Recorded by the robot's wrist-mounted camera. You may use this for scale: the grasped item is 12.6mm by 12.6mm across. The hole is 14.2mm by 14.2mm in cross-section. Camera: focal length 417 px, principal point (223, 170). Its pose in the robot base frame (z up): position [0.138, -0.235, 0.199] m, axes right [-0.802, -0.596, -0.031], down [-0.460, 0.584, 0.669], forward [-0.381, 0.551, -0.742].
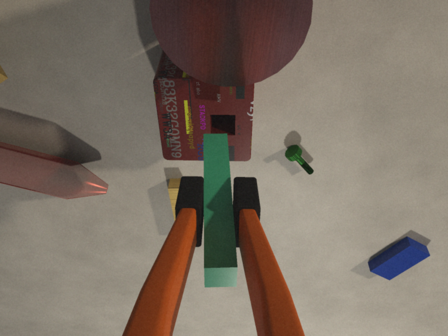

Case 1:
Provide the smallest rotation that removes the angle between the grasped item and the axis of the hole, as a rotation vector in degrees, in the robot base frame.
[-3, 2, 0]
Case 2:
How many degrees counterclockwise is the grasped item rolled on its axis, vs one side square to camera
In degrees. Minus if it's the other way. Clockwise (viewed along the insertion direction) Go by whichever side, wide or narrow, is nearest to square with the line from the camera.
-2
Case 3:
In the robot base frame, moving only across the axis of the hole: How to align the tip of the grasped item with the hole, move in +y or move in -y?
-y
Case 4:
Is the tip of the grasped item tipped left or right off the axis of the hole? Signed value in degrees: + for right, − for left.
-4
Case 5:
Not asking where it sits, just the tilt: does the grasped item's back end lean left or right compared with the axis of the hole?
right
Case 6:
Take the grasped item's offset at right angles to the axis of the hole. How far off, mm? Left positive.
3 mm
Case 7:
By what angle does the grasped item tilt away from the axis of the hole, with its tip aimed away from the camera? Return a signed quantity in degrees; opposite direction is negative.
2
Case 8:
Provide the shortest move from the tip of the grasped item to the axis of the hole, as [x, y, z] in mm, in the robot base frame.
[-3.0, -1.8, 0.0]
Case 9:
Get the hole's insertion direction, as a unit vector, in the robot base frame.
[0.00, 0.00, -1.00]
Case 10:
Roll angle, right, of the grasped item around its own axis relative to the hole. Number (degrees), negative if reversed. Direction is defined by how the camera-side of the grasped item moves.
1
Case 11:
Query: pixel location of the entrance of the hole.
(222, 125)
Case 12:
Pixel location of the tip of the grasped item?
(215, 143)
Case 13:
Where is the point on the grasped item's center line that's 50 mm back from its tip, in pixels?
(218, 210)
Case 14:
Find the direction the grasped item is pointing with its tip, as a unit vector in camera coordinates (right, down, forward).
[-0.04, -0.65, 0.76]
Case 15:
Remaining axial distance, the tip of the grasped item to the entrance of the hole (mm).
17 mm
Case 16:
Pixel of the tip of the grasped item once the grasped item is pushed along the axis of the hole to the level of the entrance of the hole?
(216, 124)
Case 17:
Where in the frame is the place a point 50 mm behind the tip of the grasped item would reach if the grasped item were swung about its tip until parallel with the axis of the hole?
(210, 211)
